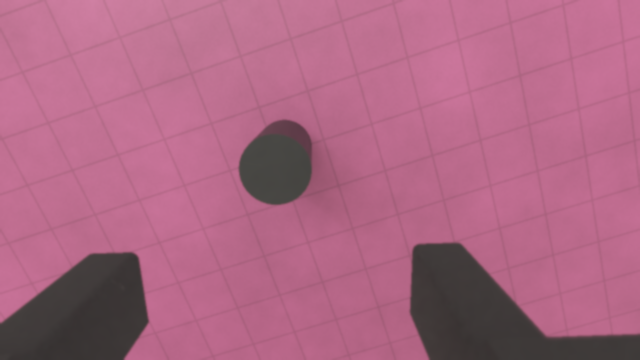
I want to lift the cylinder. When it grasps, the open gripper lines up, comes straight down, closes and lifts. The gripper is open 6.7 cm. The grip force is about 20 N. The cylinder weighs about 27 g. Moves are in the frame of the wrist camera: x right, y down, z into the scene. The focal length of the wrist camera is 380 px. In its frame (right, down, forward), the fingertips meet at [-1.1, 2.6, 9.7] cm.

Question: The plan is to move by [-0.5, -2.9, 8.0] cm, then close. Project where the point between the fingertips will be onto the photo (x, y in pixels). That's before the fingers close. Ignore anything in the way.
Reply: [285, 174]

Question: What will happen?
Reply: It's held firmly, and lifts cleanly.
